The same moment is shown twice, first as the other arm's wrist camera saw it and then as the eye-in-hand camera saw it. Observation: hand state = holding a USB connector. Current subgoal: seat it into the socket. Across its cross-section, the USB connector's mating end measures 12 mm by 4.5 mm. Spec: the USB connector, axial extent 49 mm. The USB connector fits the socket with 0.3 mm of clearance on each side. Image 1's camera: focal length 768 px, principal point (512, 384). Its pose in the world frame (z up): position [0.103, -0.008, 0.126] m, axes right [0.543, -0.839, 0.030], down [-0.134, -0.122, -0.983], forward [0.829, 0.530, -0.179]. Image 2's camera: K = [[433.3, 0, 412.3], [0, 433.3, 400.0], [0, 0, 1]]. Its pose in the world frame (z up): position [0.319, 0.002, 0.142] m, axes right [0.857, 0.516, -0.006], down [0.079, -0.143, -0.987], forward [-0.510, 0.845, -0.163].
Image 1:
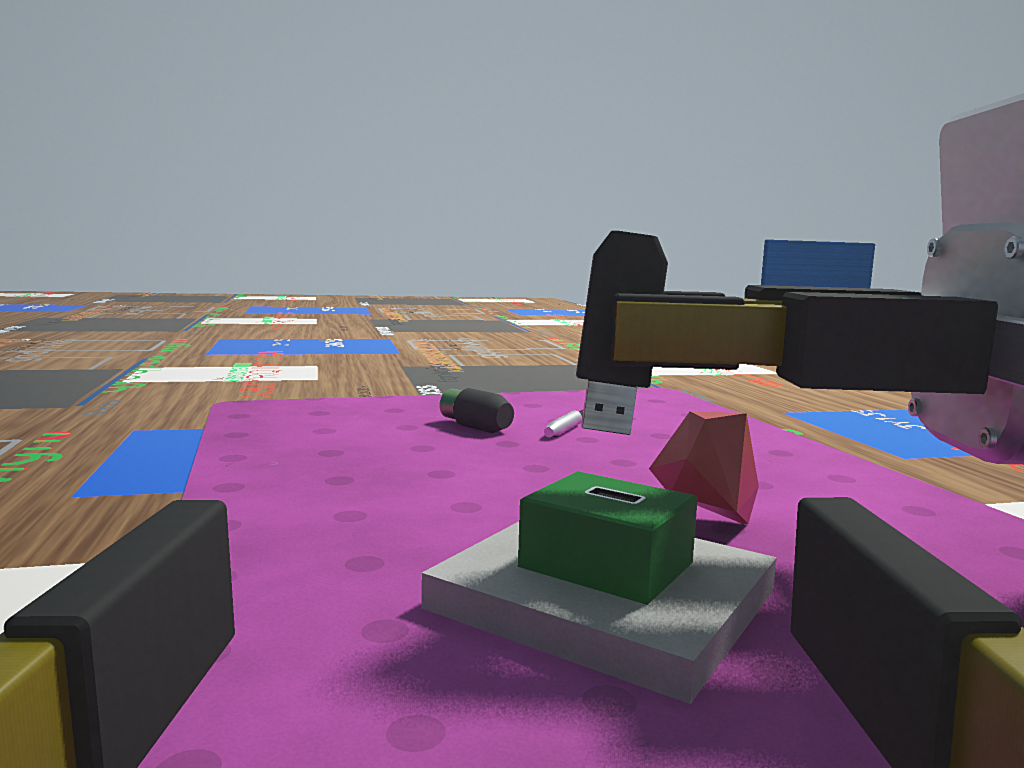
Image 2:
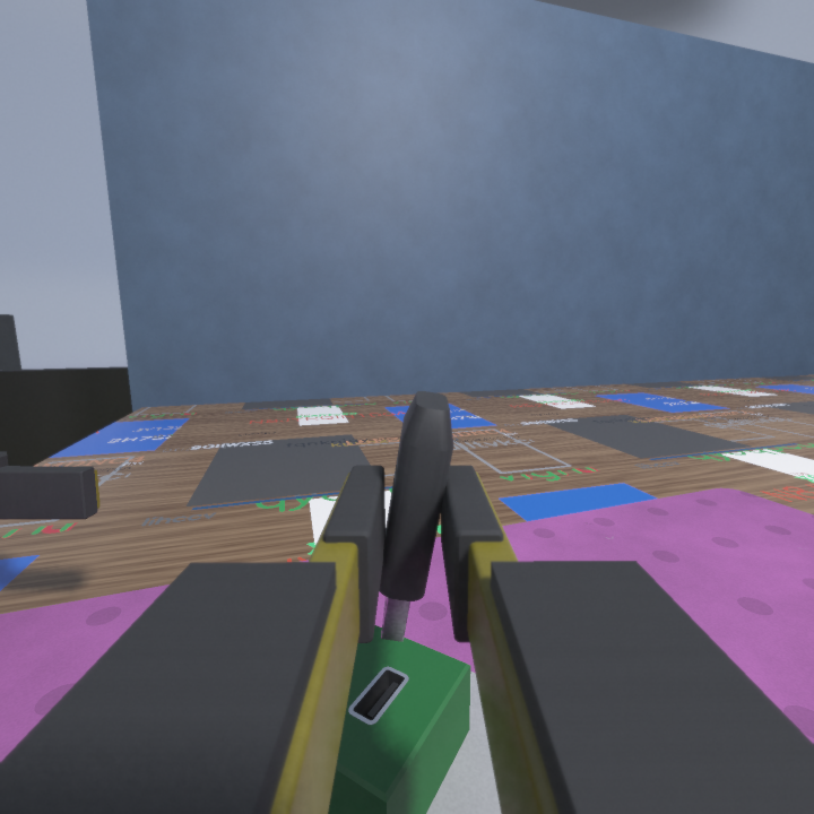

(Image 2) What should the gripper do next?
Tilt the USB connector's tail end 9° left and 7° to the far side, pivoting on its tip. Twist it 31° clockwise, as seen from its tail end. Move the USB connector 3.1 mm left and 2.7 mm to the near side. Then slide it straight in.
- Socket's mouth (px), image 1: (614, 494)
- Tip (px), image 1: (605, 431)
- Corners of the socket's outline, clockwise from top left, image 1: (587, 492), (596, 487), (642, 497), (634, 502)
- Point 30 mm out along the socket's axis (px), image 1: (621, 375)
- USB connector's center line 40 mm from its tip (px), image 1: (628, 270)
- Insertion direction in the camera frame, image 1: [-0.03, 0.98, 0.18]
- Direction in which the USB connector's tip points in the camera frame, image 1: [-0.14, 0.99, 0.02]
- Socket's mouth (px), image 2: (379, 693)
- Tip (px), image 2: (393, 618)
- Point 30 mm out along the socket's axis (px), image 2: (377, 562)
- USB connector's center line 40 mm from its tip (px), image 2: (424, 444)
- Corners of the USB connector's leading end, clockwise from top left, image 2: (384, 597), (404, 600), (403, 642), (380, 639)
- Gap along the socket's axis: 15.4 mm
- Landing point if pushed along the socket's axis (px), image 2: (394, 682)
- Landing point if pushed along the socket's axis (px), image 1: (602, 490)
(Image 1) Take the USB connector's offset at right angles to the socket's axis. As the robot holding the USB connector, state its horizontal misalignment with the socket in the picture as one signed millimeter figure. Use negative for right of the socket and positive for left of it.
+3.2 mm
